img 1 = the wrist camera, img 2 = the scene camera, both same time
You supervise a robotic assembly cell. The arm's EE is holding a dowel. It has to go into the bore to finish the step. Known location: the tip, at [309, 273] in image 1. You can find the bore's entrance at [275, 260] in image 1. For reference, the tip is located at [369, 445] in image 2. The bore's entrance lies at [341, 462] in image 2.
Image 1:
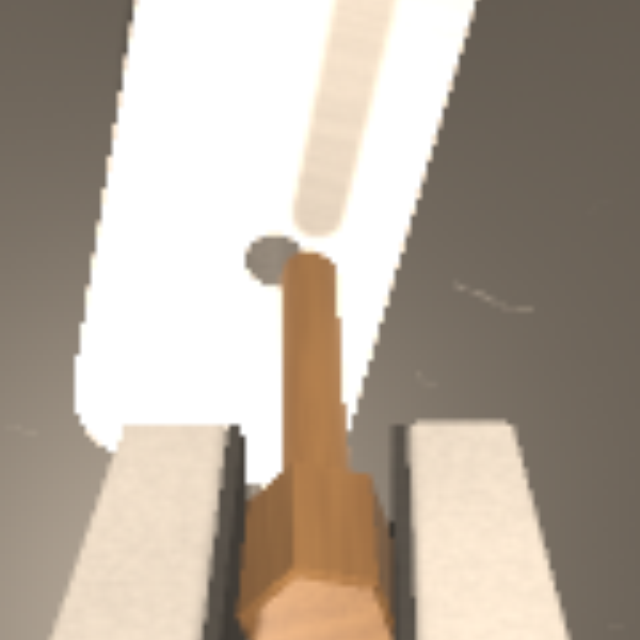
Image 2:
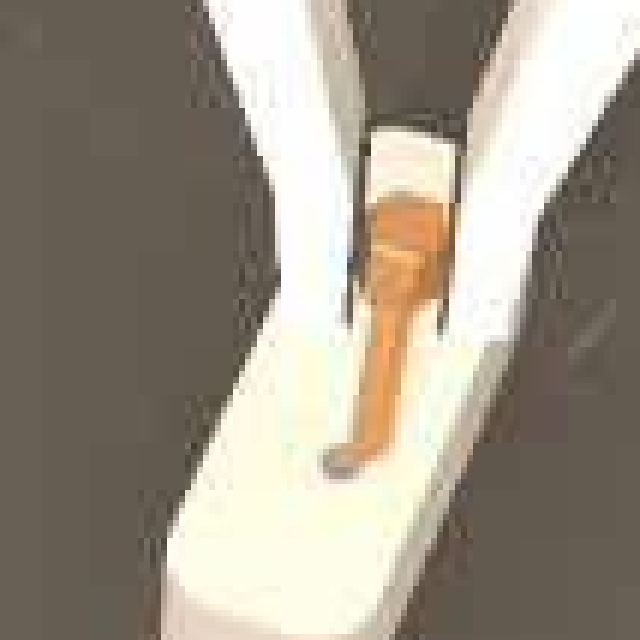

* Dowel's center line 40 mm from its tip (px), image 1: [317, 544]
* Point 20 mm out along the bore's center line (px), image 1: [267, 378]
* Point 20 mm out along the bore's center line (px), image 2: [350, 378]
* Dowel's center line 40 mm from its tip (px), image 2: [399, 268]
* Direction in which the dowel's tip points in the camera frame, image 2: [0.01, 0.57, 0.82]
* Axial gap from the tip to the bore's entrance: 3.6 mm
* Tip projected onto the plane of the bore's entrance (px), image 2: [367, 460]
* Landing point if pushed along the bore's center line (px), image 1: [309, 253]

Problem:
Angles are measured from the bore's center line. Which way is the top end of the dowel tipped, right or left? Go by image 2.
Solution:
It's tipped right.

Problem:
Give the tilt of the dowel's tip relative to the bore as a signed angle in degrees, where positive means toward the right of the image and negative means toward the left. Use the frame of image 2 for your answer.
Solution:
-1.7°

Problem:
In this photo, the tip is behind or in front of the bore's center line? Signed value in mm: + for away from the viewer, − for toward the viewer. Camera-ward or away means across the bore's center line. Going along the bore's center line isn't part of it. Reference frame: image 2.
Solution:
0.7
